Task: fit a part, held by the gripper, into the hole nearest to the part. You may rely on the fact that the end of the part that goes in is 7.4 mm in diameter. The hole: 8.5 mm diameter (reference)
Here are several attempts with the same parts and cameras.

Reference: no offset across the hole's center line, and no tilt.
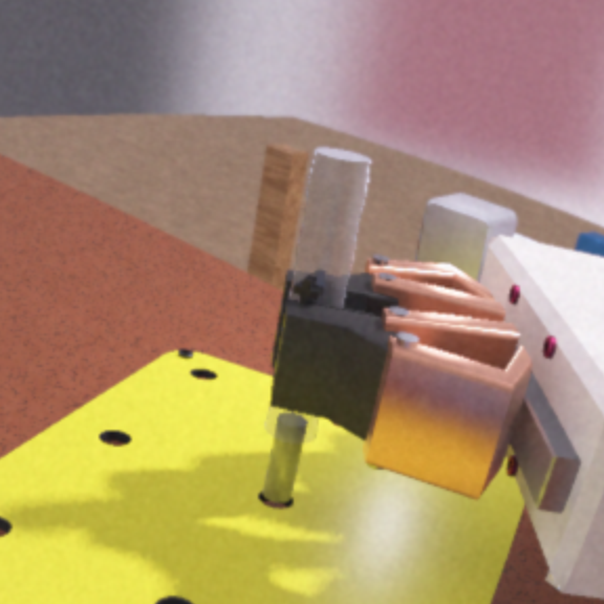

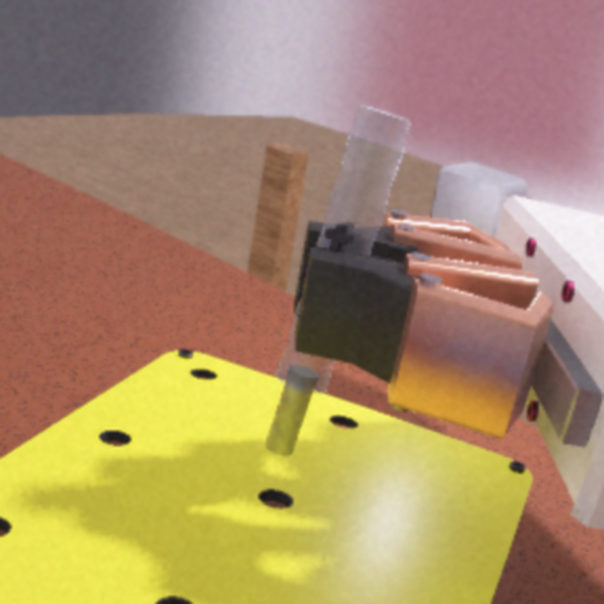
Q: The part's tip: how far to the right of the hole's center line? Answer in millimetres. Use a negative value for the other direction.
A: -2.0

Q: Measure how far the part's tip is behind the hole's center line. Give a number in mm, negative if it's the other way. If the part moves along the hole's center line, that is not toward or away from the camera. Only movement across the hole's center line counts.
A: +4.8

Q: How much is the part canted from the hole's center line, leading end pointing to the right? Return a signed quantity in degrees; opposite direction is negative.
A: -7

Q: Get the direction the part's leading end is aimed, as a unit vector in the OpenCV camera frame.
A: [-0.23, 0.88, 0.42]

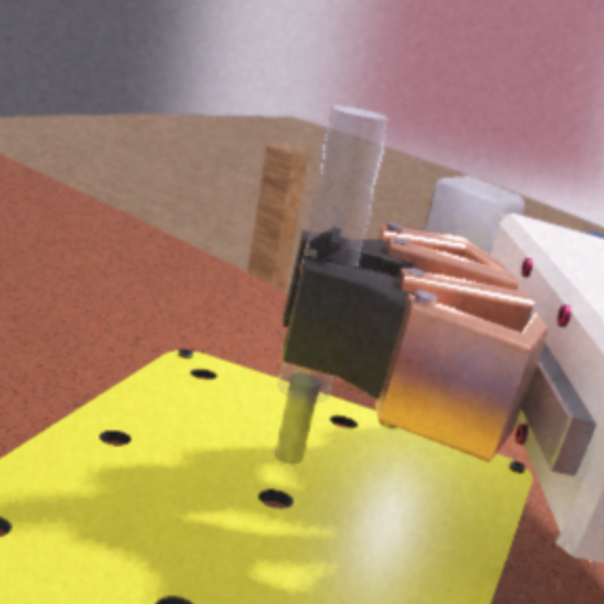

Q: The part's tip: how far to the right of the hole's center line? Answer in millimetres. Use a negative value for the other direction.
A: +0.9

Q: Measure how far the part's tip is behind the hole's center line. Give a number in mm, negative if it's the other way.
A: +3.4

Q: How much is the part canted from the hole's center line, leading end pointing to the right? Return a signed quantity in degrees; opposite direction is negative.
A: -1

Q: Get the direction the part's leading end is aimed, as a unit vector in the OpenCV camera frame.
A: [-0.12, 0.87, 0.47]

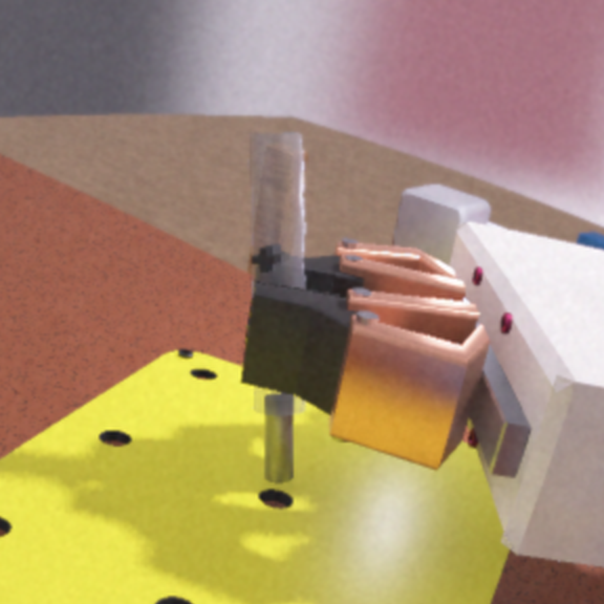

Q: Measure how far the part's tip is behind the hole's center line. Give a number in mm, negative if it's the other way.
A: +5.6

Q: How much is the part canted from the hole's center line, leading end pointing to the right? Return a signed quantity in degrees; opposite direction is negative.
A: +11

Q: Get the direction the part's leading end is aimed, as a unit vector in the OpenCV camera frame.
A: [0.04, 0.95, 0.30]

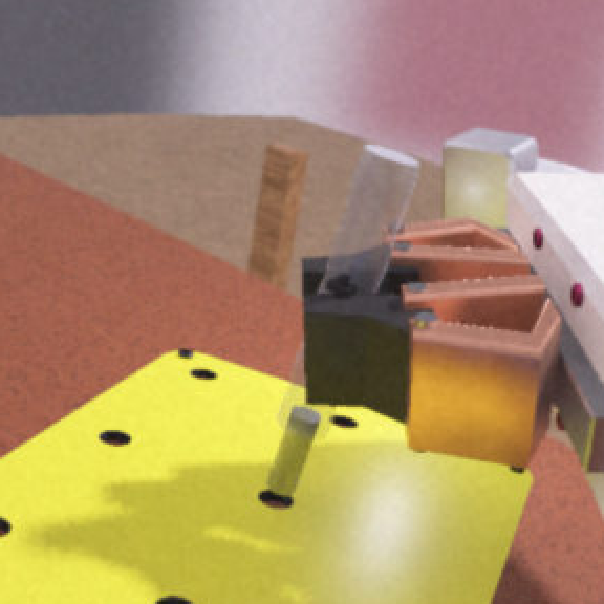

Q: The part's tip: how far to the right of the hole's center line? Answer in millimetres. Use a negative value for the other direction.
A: +0.5

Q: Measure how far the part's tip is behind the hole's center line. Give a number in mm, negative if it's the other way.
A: -1.3

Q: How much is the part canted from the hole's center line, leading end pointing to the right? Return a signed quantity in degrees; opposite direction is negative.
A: -7

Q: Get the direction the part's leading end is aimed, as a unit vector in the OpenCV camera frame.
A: [-0.20, 0.83, 0.52]

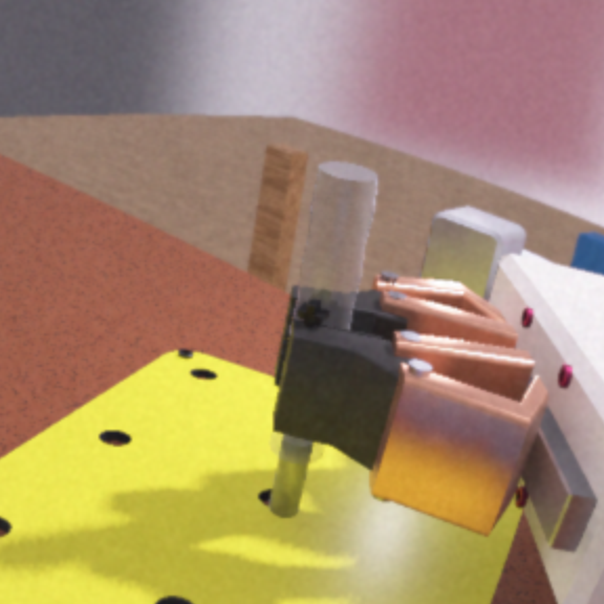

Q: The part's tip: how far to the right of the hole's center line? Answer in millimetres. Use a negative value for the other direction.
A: +2.3

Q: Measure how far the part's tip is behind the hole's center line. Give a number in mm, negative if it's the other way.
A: -5.4

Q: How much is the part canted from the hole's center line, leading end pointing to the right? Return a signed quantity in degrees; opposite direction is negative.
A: 0

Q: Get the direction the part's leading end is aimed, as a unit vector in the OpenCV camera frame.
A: [-0.07, 0.83, 0.56]

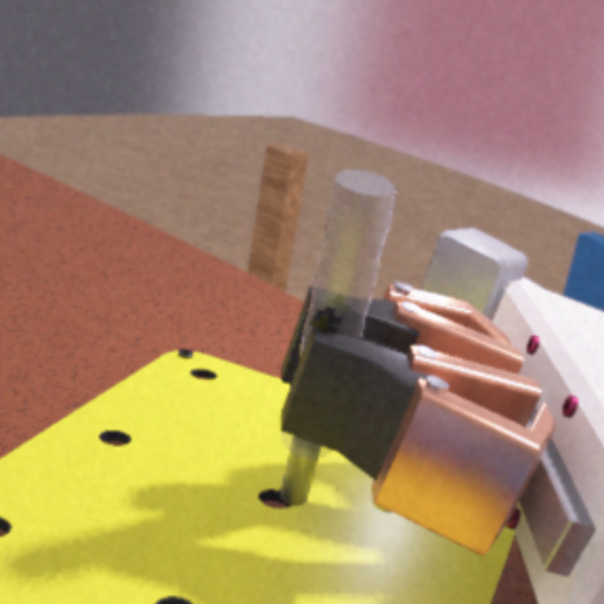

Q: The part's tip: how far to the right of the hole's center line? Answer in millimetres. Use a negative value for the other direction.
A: +4.1

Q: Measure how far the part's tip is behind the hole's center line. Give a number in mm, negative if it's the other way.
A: +1.3

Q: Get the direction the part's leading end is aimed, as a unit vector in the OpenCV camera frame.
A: [-0.06, 0.76, 0.65]

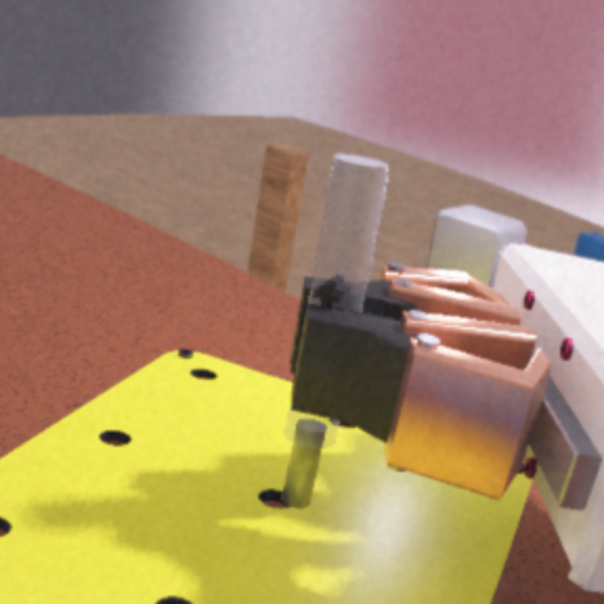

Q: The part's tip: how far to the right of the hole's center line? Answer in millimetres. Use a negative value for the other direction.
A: +4.9

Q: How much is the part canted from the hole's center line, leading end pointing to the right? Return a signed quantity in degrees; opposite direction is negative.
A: +1

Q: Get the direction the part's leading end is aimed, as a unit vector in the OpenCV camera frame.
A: [-0.10, 0.89, 0.45]
